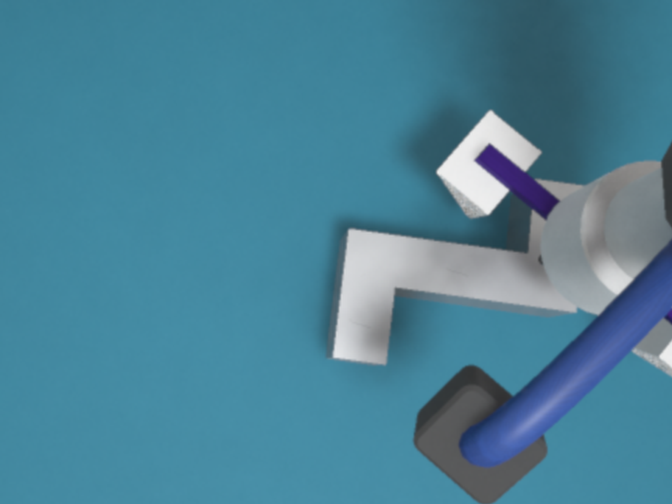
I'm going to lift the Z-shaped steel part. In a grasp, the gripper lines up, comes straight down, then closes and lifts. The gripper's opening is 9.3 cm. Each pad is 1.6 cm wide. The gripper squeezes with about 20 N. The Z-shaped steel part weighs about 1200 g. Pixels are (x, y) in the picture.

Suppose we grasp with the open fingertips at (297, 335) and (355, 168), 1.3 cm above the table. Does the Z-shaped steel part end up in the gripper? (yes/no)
no
